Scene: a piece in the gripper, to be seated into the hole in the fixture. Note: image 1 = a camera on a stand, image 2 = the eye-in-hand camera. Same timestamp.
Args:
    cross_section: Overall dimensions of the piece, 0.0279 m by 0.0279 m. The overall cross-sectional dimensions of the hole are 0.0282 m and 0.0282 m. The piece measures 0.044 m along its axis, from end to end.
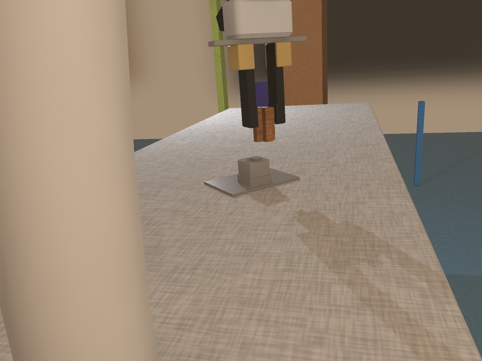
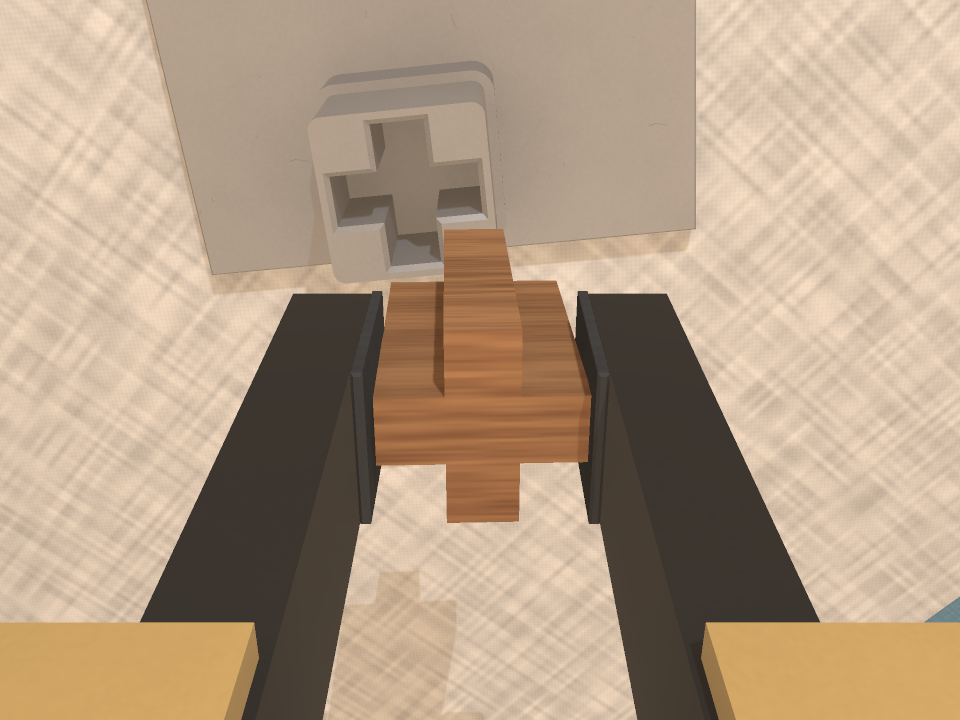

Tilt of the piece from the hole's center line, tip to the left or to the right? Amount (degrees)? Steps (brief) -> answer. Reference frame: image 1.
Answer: Tip at (264, 140)
30 mm back along its center line: (263, 118)
If it were straight, that would be at (263, 118)
The difference has a component of 0.2 px to the right
At about 0.75 px/mm, that's 0.2 / 0.75 = 0.3 mm
Its rear end leans asin(0.3 / 30) = 1° that way, so its tip points to the left
Answer: left, 1°
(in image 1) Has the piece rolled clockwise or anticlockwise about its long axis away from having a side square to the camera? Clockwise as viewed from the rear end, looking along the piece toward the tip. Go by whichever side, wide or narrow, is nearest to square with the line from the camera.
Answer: anticlockwise
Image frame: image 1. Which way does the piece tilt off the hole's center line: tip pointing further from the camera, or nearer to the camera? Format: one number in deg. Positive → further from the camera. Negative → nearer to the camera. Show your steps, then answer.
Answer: If it were straight, the piece would be seen about 79° from end-on
It's seen about 82° from end-on
Its rear end leans 82 - 79 = 3° further from the camera, so its tip points nearer to the camera
Answer: -3
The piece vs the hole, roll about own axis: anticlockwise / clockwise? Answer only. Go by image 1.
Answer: clockwise
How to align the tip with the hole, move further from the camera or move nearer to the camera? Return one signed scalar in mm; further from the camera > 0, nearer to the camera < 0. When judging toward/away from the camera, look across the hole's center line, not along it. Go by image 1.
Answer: 3.9
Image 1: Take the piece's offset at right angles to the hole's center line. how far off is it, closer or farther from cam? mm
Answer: closer, 3.9 mm
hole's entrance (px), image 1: (253, 159)
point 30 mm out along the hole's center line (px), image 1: (251, 138)
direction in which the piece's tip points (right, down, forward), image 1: [0.06, 0.97, 0.23]
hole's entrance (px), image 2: (406, 196)
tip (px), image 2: (474, 308)
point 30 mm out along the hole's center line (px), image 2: (393, 251)
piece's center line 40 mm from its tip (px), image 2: (481, 416)
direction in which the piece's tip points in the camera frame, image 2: [-0.03, -0.41, 0.91]
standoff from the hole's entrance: 26.6 mm
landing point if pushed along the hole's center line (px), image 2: (474, 253)
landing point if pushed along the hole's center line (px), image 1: (265, 159)
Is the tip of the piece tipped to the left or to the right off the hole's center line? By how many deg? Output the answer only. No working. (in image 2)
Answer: left, 1°
